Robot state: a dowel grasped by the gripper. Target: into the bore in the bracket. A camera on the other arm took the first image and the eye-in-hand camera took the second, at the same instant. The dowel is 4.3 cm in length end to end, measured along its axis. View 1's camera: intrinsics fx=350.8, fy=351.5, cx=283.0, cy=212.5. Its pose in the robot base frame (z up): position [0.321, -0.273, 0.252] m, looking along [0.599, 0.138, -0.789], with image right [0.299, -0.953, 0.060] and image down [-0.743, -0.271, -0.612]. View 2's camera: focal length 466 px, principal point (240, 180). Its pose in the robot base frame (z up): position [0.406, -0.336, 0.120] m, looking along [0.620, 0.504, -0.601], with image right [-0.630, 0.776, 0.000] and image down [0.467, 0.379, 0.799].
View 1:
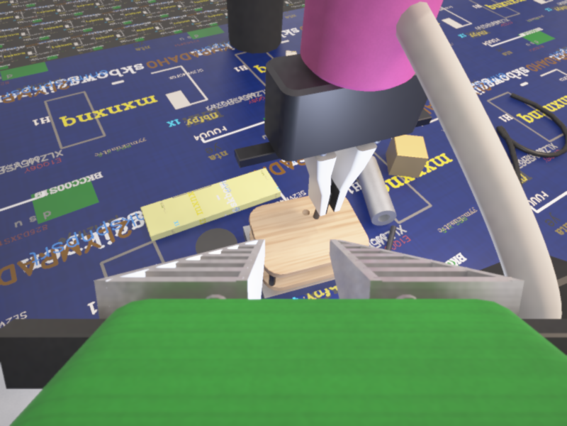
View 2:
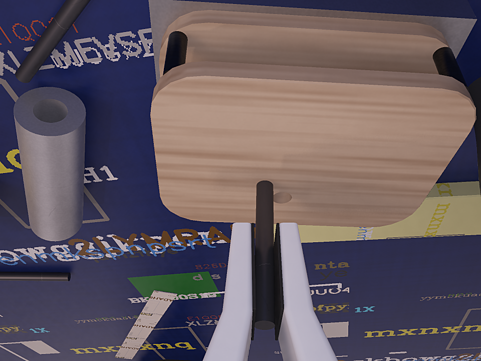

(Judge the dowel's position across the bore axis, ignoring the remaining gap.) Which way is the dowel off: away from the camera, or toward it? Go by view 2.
toward

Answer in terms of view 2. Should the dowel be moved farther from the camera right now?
Yes

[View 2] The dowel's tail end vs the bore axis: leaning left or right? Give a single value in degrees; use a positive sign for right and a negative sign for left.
-2

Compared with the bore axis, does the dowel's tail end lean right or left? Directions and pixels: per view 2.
left

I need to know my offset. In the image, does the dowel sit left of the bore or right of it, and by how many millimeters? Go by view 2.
Left of it, 4.9 mm

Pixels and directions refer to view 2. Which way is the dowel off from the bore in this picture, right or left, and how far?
Left, 4.9 mm

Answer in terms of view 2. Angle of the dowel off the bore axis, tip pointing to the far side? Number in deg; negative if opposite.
5

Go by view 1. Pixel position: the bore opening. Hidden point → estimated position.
(305, 212)

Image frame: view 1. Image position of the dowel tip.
(316, 216)

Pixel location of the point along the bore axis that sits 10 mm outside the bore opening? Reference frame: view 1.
(307, 204)

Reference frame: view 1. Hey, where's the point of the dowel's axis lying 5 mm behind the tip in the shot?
(317, 213)

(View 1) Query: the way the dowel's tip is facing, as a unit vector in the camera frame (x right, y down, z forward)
[-0.12, 0.56, 0.82]

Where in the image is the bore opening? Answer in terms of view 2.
(281, 197)

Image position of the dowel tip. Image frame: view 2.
(264, 186)

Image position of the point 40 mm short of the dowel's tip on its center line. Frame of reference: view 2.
(264, 313)

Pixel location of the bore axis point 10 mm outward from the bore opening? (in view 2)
(283, 226)

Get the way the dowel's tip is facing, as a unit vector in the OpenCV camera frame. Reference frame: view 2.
[0.04, -0.75, 0.66]

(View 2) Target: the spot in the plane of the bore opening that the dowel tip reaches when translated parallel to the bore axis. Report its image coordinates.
(264, 185)

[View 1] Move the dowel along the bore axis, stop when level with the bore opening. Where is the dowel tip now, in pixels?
(315, 217)
